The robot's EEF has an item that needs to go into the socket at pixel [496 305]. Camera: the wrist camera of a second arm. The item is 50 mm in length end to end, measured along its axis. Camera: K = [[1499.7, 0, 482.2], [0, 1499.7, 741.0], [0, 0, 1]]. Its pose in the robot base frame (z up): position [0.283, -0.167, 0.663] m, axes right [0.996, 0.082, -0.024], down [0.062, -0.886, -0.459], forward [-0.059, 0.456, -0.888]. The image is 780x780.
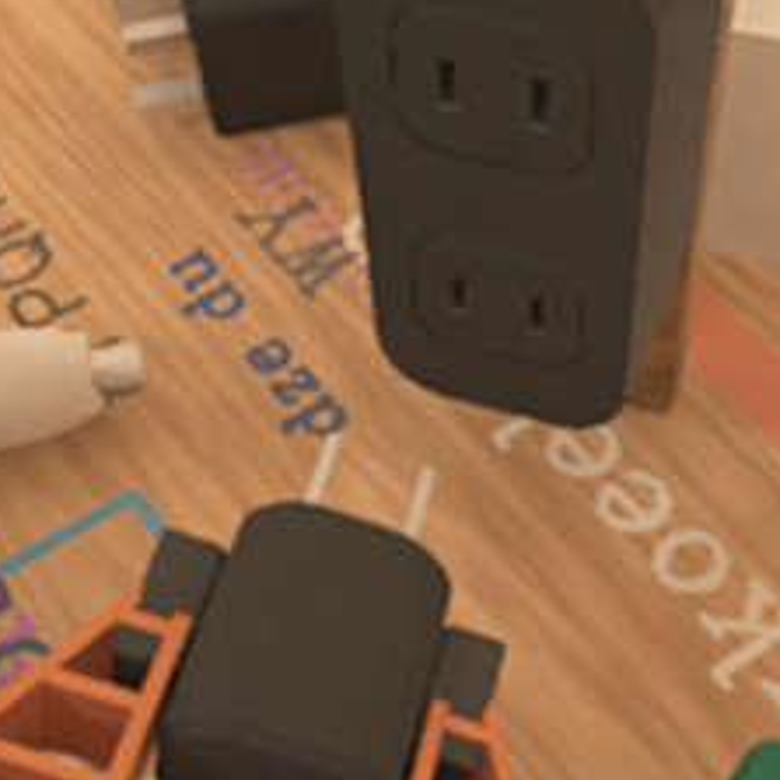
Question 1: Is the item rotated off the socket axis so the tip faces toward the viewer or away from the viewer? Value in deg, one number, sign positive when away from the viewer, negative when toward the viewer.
6

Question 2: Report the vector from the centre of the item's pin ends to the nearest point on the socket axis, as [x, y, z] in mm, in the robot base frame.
[-1.1, 0.3, -20.0]

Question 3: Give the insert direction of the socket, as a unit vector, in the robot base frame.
[0.25, 0.97, 0.00]

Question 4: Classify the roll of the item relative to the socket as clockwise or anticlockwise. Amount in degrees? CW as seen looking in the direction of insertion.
16 degrees clockwise

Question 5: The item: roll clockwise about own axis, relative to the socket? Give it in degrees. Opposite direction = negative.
16

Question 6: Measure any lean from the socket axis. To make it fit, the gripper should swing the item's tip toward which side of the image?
Right

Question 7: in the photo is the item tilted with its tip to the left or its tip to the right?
left

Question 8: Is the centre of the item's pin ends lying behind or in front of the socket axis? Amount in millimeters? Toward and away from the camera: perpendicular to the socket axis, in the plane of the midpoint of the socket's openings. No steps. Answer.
19.3 mm in front

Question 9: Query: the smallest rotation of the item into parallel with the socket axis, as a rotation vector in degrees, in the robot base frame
[3, -1, -7]

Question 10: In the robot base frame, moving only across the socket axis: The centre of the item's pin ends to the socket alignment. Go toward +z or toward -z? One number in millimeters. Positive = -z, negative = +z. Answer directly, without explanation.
20.0

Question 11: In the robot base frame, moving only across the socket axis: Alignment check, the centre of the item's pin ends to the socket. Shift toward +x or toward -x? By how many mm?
1.1 mm -x
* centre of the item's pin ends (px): (378, 464)
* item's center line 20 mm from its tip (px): (337, 587)
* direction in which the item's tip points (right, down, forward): [0.22, -0.84, 0.50]
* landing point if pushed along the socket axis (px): (501, 206)
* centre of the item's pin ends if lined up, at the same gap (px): (383, 551)
